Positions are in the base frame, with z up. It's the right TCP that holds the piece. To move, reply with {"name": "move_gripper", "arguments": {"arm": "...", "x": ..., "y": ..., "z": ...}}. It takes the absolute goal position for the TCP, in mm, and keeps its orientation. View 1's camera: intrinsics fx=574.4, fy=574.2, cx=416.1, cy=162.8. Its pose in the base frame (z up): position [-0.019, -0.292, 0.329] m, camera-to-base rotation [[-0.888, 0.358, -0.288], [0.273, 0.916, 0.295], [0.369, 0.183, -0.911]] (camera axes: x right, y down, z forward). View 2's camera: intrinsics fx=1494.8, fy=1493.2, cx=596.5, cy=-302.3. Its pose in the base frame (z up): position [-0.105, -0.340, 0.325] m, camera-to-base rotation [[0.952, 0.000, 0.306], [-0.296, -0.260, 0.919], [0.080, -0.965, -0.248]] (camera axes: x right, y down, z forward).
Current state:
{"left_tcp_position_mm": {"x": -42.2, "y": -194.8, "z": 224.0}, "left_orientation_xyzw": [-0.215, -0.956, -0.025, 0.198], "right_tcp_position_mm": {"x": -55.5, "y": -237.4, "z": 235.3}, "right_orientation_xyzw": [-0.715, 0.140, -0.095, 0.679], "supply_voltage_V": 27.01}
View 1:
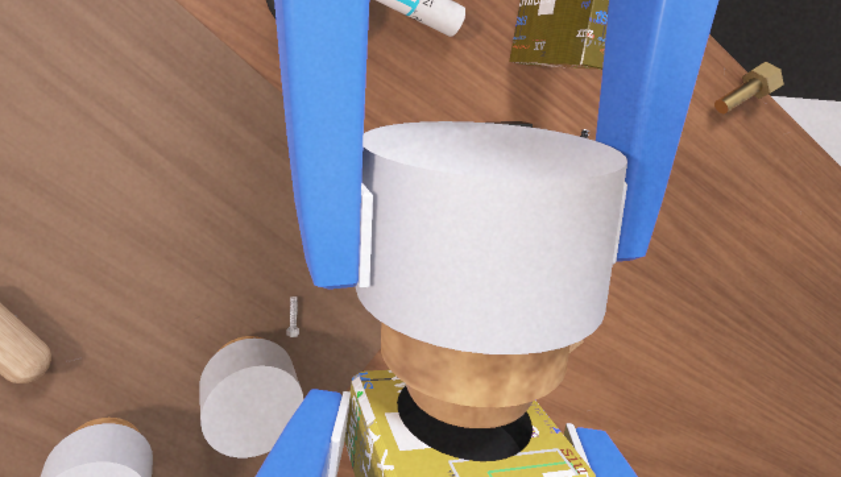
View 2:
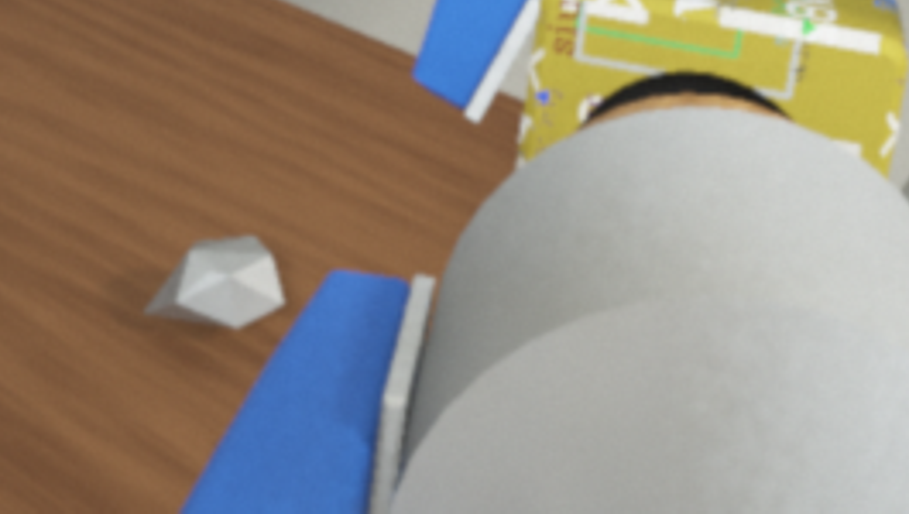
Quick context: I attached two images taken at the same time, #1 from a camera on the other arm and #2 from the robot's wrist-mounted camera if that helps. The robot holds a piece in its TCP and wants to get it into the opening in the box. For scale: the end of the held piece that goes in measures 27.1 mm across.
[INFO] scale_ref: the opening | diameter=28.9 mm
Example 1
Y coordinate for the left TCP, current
-194.8 mm
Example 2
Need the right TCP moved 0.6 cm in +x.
{"name": "move_gripper", "arguments": {"arm": "right", "x": -49.5, "y": -237.4, "z": 235.3}}
